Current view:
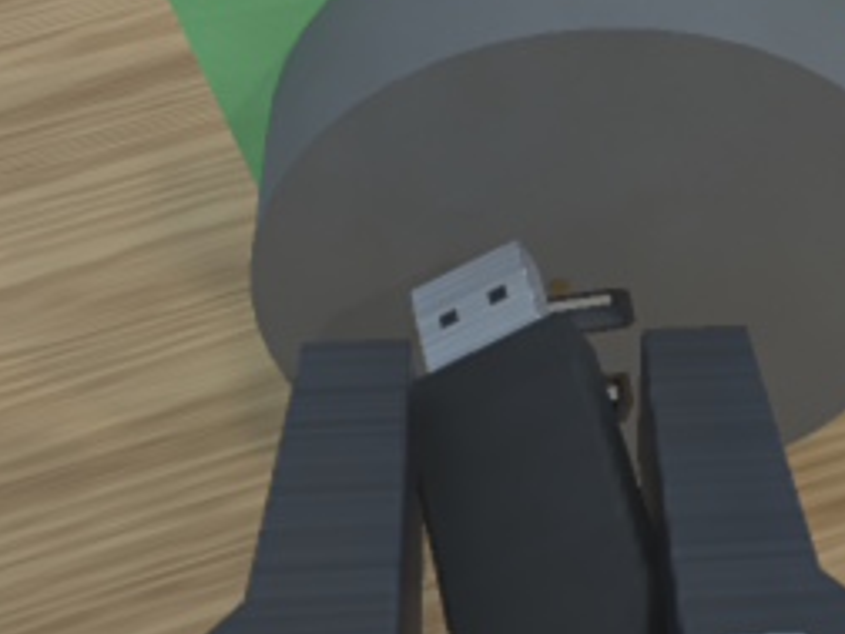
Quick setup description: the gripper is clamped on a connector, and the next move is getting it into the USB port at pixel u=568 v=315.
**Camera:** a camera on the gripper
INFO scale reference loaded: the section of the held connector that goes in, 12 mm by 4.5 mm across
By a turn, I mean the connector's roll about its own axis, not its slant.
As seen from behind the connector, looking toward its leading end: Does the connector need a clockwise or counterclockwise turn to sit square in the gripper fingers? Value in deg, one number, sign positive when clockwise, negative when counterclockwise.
24

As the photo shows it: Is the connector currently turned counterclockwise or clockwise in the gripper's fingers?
Counterclockwise

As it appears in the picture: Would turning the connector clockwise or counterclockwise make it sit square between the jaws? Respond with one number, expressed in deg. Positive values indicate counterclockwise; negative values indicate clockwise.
-24

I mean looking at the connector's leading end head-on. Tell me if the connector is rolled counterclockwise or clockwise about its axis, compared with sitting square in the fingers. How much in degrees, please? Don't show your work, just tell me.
Clockwise, 24°
